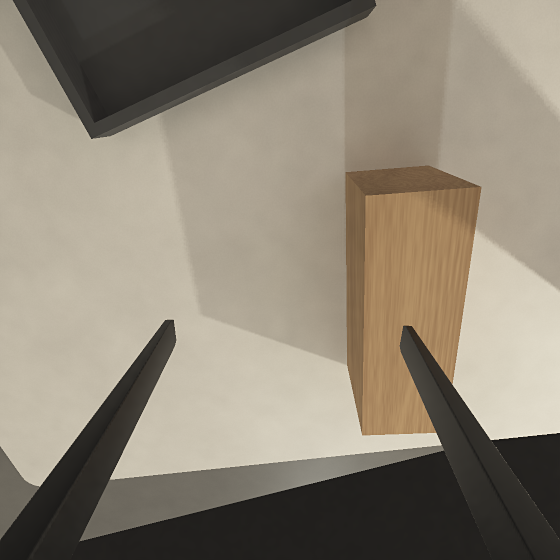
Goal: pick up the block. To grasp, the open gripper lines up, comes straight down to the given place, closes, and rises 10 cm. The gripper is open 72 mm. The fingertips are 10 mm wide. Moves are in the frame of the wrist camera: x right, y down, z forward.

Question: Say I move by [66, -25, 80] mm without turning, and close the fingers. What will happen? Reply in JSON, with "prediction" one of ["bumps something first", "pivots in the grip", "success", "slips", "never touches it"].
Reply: {"prediction": "success"}

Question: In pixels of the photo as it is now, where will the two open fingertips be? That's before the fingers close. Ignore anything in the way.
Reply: [340, 263] and [475, 266]

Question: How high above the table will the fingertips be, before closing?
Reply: 44 mm
